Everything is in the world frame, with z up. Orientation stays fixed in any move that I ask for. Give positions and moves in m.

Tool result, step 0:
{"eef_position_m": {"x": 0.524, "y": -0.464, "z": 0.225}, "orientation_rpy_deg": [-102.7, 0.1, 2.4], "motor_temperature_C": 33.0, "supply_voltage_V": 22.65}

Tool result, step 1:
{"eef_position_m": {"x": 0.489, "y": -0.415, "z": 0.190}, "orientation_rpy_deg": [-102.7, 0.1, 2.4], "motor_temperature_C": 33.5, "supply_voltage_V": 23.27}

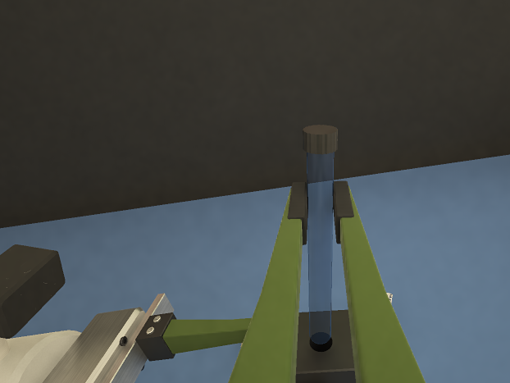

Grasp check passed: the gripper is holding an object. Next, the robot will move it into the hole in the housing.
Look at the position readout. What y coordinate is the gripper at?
-0.415
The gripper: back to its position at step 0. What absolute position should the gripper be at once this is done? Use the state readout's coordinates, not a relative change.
{"x": 0.524, "y": -0.464, "z": 0.225}
